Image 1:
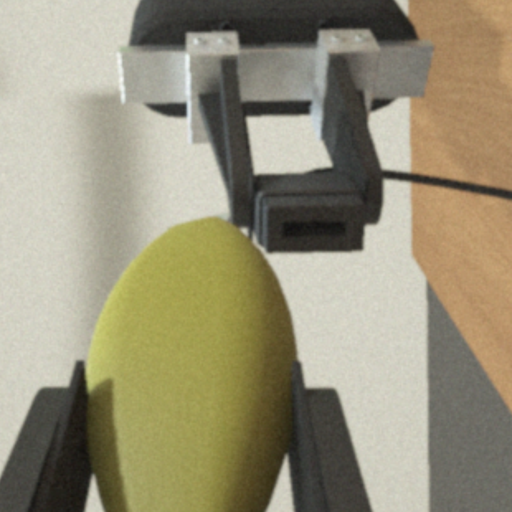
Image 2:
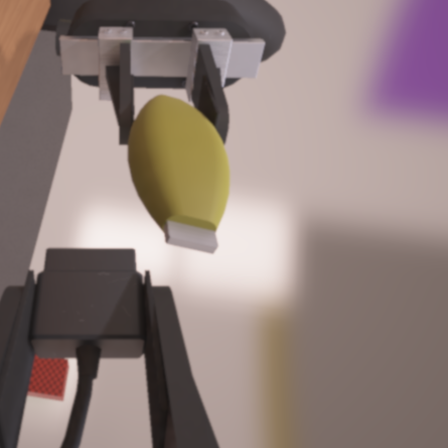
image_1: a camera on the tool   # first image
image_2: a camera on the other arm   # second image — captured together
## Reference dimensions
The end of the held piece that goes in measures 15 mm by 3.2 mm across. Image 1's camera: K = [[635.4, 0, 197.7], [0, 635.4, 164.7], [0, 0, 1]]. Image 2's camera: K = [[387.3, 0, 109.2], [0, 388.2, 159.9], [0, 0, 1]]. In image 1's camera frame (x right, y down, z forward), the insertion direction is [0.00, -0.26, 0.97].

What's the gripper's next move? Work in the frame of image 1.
Swing the held piece's tail end 4° right and 9° to the near side, pivoting on its tip. Twist it 16° clockwise, as seen from its tail end. Move the held piece 26.7 mm right and 9.6 mm to the far side. Then guide it straight in.
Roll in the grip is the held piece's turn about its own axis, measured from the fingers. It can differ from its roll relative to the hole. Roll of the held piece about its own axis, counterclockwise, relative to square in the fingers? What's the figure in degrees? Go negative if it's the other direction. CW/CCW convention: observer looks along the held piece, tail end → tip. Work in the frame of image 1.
16
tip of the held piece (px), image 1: (199,225)
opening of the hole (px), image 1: (315,229)
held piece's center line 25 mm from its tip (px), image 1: (196,287)
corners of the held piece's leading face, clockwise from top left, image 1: (168,226), (226,212), (229,223), (172,237)
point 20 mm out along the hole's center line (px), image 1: (332,263)
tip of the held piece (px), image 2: (192,245)
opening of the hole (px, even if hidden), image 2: (91,258)
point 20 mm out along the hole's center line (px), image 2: (93,201)
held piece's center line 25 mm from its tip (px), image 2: (182,187)
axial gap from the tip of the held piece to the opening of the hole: 2.5 mm
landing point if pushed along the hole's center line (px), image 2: (193,253)
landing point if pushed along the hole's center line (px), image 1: (199,221)
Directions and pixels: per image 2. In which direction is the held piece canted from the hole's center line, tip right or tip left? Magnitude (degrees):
1° left
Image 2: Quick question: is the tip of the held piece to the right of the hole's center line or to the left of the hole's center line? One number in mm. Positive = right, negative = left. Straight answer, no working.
28.3
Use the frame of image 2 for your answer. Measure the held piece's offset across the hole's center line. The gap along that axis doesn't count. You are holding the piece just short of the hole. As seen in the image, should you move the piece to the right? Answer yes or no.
No
